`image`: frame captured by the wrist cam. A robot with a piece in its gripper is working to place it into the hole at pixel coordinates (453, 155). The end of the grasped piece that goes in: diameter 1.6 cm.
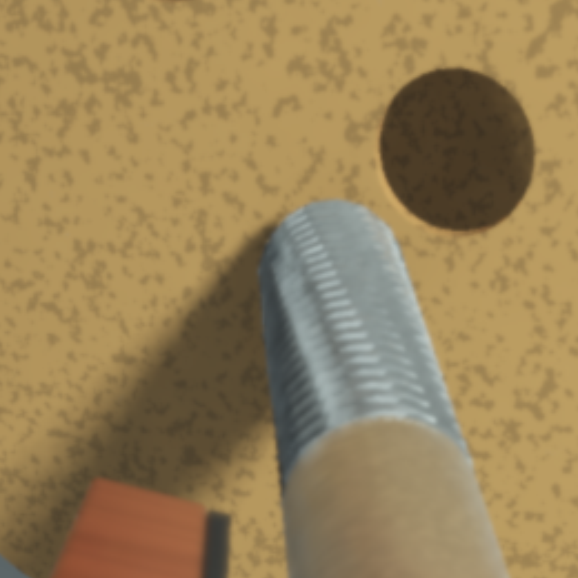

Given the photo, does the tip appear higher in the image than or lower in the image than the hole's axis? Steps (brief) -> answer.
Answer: Tip at [329, 268], hole at [453, 155]
Gap along the axis ≈ 2.8 mm
Pushed straight in, it lands at [337, 260]
Its miss has a component of 116.7 px down in the image
Scale that way ≈ 9.37 px/mm
Offset = 116.7 / 9.37 = 12.5 mm
Final answer: Lower

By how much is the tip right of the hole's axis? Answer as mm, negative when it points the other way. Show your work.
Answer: Tip at [329, 268], hole at [453, 155]
Gap along the axis ≈ 2.8 mm
Pushed straight in, it lands at [337, 260]
Its miss has a component of 111.2 px left
Scale that way ≈ 9.06 px/mm
Offset = 111.2 / 9.06 = 12.3 mm
Final answer: -12.3

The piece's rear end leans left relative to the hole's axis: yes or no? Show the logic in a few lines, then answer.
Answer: Tip at [329, 268]
50 mm back along its center line: [376, 486]
If it were straight, that would be at [152, 479]
The difference has a component of 212.9 px right
At about 11.73 px/mm, that's 212.9 / 11.73 = 18.2 mm
Its rear end leans asin(18.2 / 50) = 21° that way, so its tip points left
Final answer: No
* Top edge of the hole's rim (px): [459, 67]
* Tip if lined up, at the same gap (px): [447, 163]
